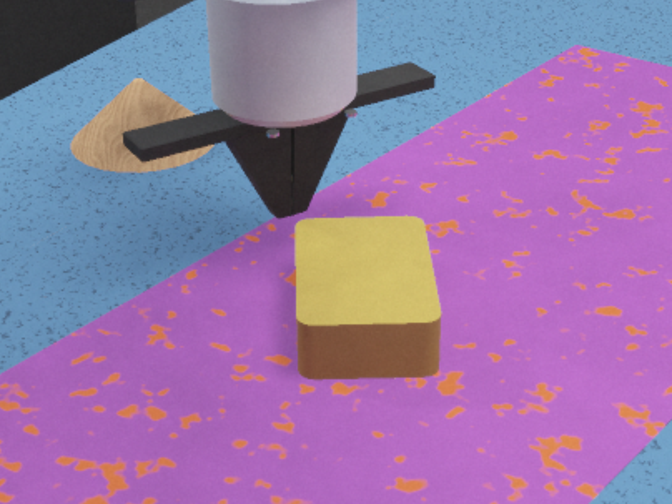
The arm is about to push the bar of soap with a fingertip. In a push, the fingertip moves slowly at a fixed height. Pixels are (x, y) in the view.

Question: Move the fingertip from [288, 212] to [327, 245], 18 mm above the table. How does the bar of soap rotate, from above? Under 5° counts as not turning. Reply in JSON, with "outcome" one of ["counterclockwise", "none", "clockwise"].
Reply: {"outcome": "none"}
